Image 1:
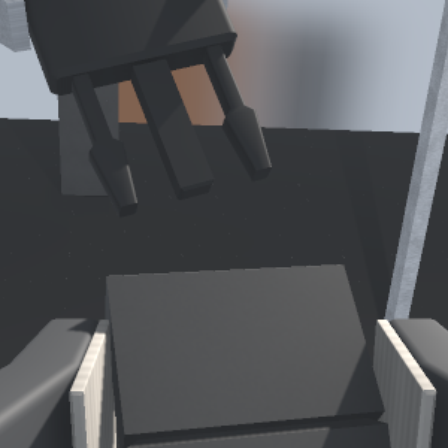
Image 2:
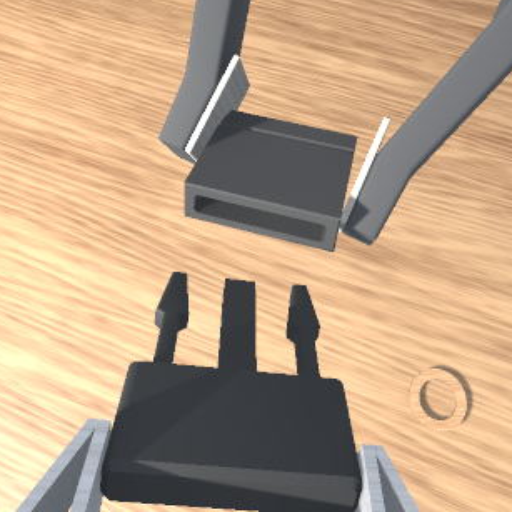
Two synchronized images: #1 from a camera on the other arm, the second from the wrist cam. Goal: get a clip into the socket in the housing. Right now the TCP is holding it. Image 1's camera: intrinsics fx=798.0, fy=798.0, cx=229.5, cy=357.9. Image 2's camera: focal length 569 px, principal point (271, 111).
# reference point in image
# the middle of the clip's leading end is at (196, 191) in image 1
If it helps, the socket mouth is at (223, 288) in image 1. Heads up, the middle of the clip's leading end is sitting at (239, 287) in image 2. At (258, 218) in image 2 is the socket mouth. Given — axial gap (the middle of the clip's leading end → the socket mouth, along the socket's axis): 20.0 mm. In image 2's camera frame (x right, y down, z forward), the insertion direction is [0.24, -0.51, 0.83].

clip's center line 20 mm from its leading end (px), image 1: (156, 90)
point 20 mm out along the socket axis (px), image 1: (204, 189)
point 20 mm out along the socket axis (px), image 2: (233, 284)
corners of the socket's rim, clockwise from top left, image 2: (194, 194), (327, 225), (324, 243), (193, 211)
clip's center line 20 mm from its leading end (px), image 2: (236, 361)
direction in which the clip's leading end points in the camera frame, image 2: [-0.03, -0.33, 0.94]
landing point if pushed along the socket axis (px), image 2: (263, 221)
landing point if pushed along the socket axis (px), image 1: (215, 290)
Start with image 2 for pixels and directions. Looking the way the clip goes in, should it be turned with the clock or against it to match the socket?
Against it
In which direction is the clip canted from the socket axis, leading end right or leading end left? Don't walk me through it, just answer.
left
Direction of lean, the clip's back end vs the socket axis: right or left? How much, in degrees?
11° right
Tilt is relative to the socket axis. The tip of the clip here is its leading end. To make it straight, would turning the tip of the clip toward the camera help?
Yes
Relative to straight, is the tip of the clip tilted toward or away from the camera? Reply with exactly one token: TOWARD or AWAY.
AWAY
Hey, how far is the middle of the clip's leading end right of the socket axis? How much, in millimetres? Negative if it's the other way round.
1
